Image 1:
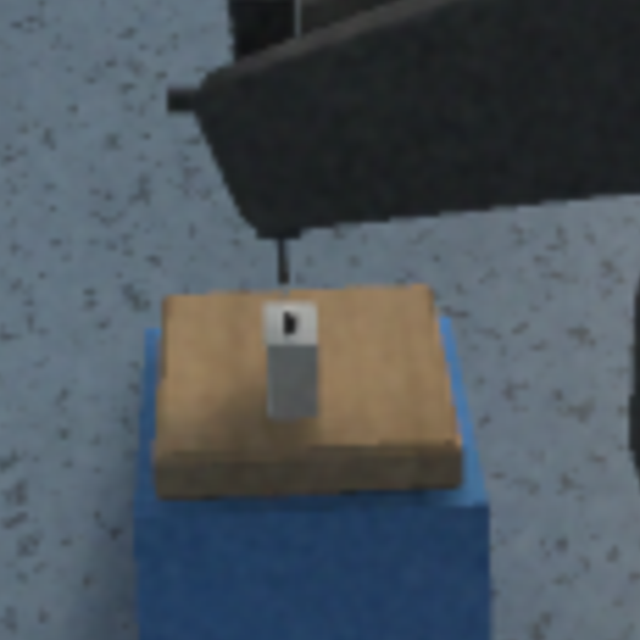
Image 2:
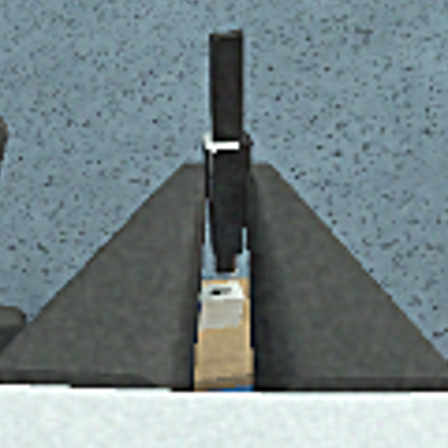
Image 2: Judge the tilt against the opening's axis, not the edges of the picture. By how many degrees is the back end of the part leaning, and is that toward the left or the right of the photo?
7°, toward the left.
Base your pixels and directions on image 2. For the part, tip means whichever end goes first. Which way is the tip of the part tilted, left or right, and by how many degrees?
Right, 7 degrees
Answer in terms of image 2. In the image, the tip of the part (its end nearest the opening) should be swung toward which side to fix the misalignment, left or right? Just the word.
left
